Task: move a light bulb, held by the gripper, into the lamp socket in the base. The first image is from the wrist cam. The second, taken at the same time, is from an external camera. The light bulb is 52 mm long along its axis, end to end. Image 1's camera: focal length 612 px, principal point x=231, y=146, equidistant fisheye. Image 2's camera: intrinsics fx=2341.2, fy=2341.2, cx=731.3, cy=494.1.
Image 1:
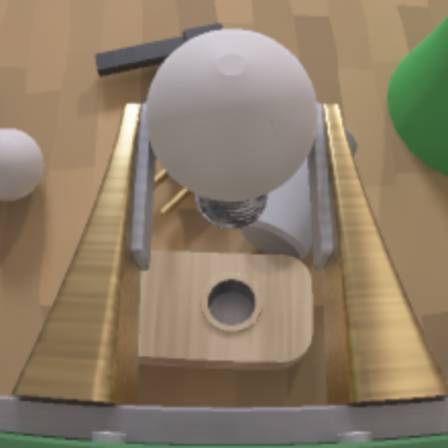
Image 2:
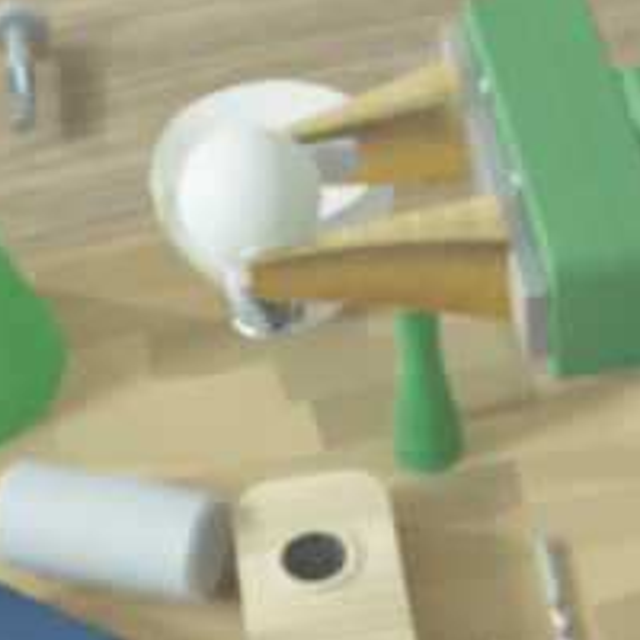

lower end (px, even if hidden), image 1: x=232, y=197
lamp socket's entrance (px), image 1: x=231, y=302
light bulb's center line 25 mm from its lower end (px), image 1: x=231, y=145
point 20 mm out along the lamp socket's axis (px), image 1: x=231, y=287
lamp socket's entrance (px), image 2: x=314, y=556
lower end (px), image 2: x=268, y=313
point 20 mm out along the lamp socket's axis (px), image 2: x=306, y=506
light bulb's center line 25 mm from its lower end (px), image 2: x=257, y=233
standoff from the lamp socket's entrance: 88 mm
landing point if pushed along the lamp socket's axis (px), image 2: x=305, y=557
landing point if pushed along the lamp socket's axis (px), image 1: x=232, y=296
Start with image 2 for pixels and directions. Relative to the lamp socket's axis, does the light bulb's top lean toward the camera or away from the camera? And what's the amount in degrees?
0°
